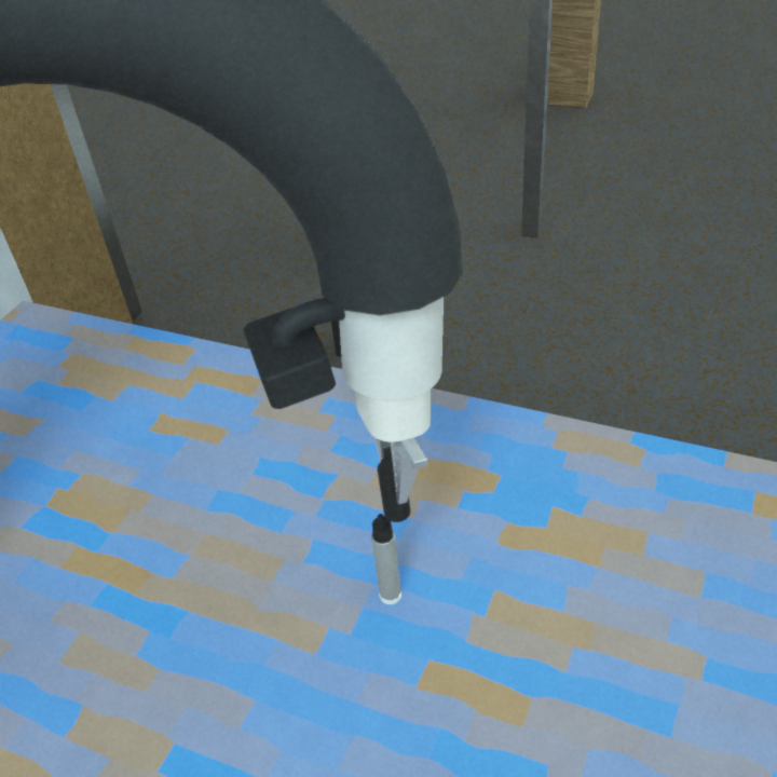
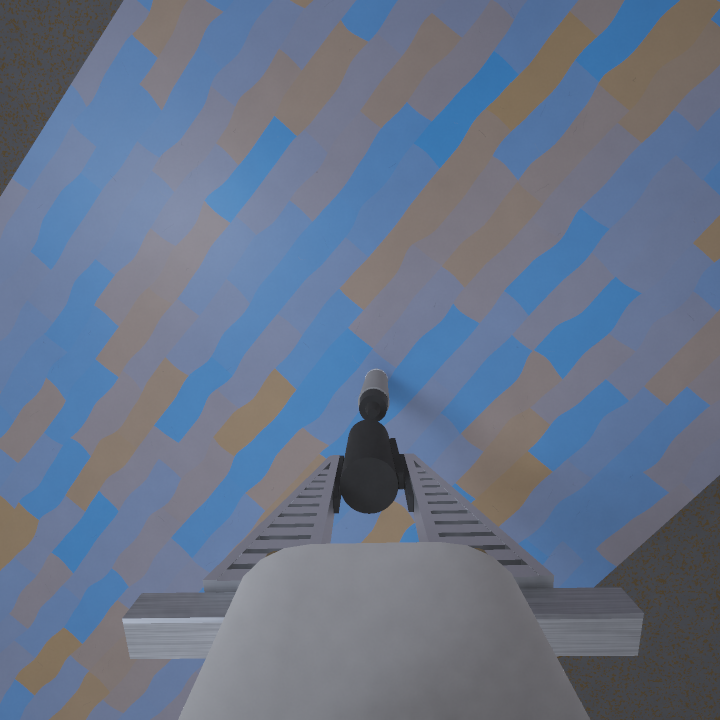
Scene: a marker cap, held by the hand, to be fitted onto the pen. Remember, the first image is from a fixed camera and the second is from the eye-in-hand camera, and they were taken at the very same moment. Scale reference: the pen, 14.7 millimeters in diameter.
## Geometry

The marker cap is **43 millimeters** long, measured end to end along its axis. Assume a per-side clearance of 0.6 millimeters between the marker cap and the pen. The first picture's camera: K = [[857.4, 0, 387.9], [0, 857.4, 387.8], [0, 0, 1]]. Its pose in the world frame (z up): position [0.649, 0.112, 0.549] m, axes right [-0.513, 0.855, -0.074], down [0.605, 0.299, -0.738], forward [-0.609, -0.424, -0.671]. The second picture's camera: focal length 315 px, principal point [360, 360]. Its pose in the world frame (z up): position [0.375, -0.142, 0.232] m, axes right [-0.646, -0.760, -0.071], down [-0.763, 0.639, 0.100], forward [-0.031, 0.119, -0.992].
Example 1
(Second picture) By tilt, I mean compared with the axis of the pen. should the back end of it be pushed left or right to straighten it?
left
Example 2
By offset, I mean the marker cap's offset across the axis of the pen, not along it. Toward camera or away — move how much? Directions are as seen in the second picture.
12 mm toward the camera.
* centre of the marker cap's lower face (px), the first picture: [397, 512]
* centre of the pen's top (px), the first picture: [380, 516]
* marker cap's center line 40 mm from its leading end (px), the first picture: [391, 471]
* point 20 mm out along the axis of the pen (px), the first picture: [378, 497]
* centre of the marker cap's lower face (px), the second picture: [368, 439]
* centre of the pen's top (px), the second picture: [372, 413]
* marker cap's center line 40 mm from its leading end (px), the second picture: [368, 480]
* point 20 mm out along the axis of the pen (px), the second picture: [370, 427]
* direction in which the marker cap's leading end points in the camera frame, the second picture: [0.02, -0.09, 1.00]
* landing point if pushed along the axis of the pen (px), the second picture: [368, 438]
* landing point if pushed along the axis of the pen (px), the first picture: [397, 512]
